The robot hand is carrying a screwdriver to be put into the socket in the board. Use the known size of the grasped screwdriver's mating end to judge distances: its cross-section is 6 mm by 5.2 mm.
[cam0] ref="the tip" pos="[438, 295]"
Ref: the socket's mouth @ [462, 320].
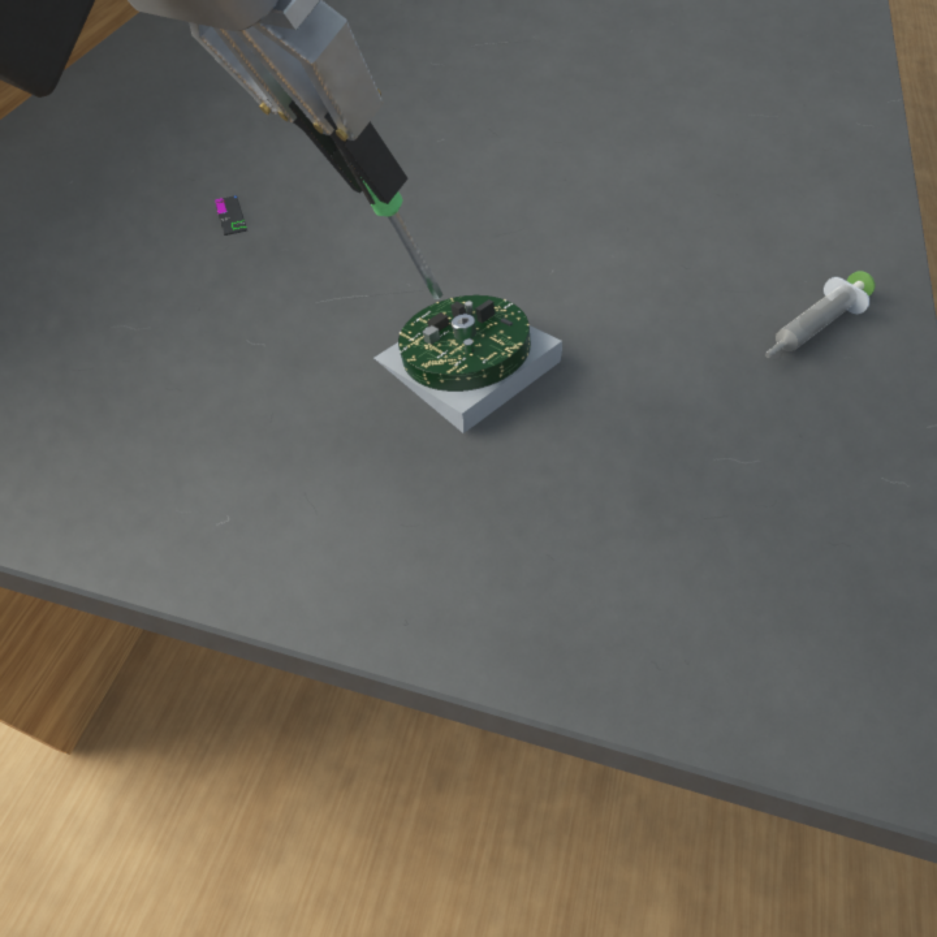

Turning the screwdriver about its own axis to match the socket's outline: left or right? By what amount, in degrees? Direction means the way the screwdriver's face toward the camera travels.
Unclear from this view: somewhere between 27° left and 20° right. A closer look or another angle would help.

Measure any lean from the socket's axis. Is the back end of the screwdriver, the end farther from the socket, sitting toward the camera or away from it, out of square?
Toward the camera

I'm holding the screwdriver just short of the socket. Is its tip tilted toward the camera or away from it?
Away from the camera.

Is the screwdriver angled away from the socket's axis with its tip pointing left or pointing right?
right

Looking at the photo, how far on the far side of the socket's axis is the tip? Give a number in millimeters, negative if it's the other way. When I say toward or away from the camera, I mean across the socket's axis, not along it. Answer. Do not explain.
6.9

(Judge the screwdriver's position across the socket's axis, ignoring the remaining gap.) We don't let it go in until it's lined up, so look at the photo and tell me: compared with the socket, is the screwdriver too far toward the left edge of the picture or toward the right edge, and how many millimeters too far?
Toward the left edge, 10.3 mm

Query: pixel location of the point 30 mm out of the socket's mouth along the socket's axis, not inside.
[454, 270]

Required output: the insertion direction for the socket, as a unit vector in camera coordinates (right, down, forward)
[0.14, 0.69, 0.71]

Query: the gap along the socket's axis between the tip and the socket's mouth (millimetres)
13.3

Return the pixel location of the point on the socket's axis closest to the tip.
[459, 299]

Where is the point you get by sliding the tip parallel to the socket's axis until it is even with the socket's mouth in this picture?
[442, 317]

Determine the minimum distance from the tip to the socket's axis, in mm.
12.4
